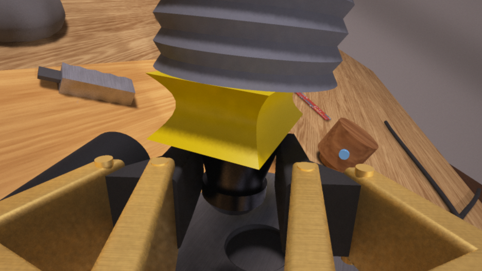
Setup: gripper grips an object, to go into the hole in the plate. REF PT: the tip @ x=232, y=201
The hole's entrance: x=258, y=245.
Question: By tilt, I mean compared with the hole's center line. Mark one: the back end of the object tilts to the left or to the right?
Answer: right
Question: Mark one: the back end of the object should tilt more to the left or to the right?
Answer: left
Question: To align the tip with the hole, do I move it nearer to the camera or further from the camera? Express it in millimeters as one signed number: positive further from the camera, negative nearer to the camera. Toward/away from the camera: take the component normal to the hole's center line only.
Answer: -0.2
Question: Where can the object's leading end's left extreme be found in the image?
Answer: x=210, y=199
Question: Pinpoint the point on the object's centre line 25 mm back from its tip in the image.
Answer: x=238, y=141
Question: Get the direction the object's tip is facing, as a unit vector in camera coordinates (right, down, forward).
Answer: [-0.10, 0.93, 0.34]
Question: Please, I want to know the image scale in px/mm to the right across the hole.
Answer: 2.5
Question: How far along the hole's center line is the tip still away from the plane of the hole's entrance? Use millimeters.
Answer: 20.6 mm
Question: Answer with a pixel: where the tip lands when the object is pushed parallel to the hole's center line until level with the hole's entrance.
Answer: x=232, y=244
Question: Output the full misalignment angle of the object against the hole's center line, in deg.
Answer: 5
